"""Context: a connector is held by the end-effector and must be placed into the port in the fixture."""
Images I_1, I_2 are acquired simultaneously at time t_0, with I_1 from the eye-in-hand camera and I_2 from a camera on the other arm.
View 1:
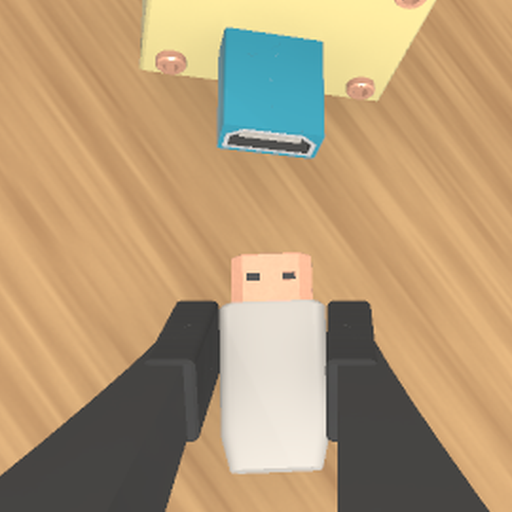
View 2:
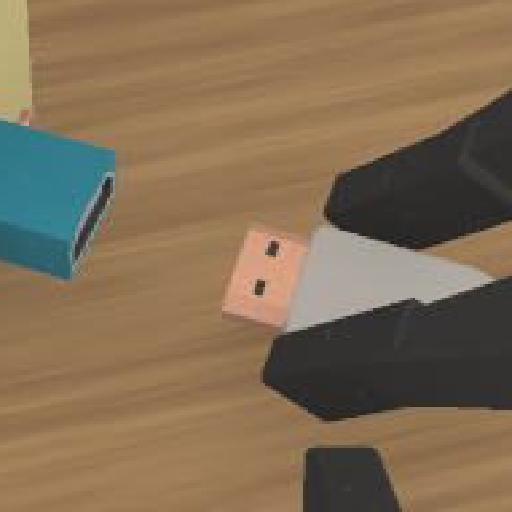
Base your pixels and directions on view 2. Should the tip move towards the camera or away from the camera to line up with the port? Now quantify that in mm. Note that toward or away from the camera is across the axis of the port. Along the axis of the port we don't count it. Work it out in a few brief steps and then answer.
View 2: tip at (236, 267), port at (93, 215)
View 1: tip at (271, 257), port at (270, 142)
Let g be the gap along the axis, d the offset away from view 2's camera, and s the offset downward in view 2
s ≈ 1.3 mm
In view 2 it looks 20.8 mm out along the axis: 0.97 g + 0.25 d = 20.8
In view 1 it looks 0.1 mm across the axis (right is positive): 0.5 d - 0.87 s = 0.1
Solving: g = 20.8 mm, d = 2.5 mm
Answer: 2.5 mm towards

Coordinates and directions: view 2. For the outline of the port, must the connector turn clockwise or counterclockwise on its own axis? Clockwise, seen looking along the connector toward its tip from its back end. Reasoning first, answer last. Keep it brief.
Across its tip, its midline runs from (220, 311) to (251, 223)
Matched to the port, that would run from (221, 303) to (250, 231)
So it's rolled about 15° counterclockwise
Answer: Clockwise

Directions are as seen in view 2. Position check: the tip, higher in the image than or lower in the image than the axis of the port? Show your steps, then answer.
Tip at (236, 267), port at (93, 215)
Gap along the axis ≈ 20.9 mm
Pushed straight in, it lands at (95, 226)
Its miss has a component of 9.7 px down in the image
Scale that way ≈ 7.29 px/mm
Offset = 9.7 / 7.29 = 1.3 mm
Answer: Lower
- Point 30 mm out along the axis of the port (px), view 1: (270, 300)
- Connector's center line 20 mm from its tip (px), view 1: (274, 368)
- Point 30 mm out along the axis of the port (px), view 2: (299, 275)
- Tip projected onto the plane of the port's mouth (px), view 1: (271, 150)
